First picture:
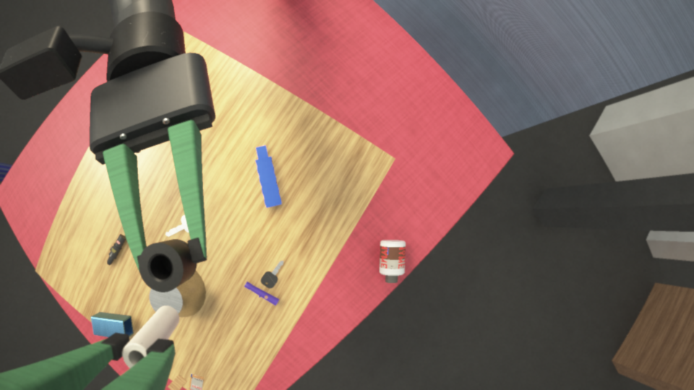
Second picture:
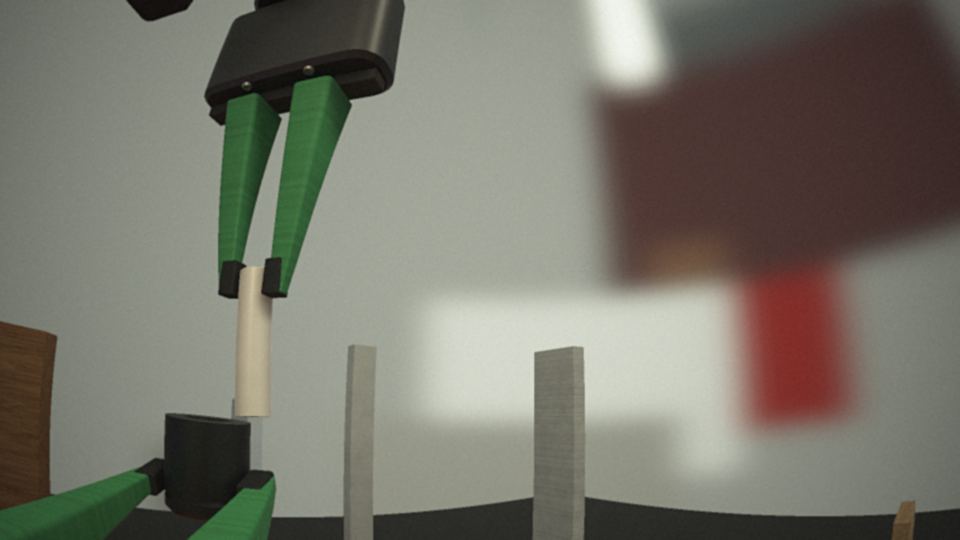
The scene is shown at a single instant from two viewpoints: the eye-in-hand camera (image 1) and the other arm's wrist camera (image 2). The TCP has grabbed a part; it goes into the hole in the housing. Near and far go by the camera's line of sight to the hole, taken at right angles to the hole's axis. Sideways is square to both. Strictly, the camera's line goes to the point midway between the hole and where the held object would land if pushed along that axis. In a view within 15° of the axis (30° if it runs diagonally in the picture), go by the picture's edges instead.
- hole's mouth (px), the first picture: [160, 267]
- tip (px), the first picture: [168, 317]
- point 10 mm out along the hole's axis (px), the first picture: [153, 270]
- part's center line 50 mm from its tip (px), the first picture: [141, 352]
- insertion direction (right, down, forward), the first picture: [-0.16, 0.05, 0.99]
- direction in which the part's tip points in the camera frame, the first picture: [-0.25, 0.02, 0.97]
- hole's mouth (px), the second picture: [208, 418]
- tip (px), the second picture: [253, 416]
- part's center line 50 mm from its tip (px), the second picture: [256, 288]
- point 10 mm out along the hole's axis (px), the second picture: [209, 387]
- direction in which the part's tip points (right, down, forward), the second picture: [0.08, 0.94, -0.32]
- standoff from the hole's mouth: 0.9 mm
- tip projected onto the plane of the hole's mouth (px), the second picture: [253, 418]
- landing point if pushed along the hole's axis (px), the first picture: [168, 316]
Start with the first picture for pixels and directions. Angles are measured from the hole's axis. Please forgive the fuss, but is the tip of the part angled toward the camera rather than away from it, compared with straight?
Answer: No
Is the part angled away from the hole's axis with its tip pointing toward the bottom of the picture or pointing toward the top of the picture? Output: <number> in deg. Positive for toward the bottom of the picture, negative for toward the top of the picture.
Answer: -4
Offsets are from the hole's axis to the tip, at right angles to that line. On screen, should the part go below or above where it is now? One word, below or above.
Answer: above
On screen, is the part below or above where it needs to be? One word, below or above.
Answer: below
